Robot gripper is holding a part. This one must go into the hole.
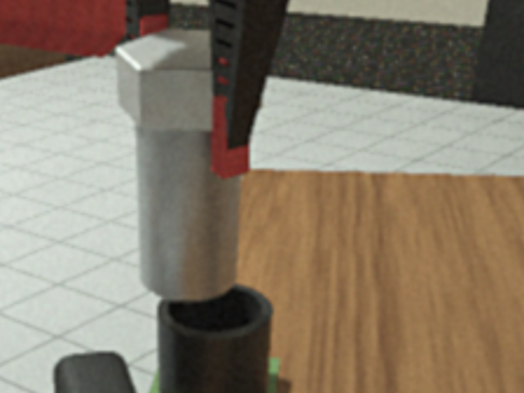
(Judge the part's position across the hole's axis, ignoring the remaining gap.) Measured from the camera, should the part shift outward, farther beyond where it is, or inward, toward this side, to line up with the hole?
Outward

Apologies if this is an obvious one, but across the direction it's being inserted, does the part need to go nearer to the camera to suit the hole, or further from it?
further

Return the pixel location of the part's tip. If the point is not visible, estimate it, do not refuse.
(188, 281)

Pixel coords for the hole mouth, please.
(214, 307)

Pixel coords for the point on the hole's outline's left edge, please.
(166, 308)

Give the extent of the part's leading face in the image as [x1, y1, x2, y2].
[146, 261, 230, 302]

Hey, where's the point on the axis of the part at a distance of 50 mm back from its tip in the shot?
(189, 113)

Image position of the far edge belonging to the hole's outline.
(214, 285)

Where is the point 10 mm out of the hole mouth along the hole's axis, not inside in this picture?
(214, 278)

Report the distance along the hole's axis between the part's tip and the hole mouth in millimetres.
11.7 mm

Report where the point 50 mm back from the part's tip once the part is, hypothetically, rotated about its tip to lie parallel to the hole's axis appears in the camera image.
(188, 111)

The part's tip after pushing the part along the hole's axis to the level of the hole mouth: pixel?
(188, 315)

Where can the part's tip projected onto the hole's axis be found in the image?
(215, 273)

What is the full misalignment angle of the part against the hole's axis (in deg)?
1°
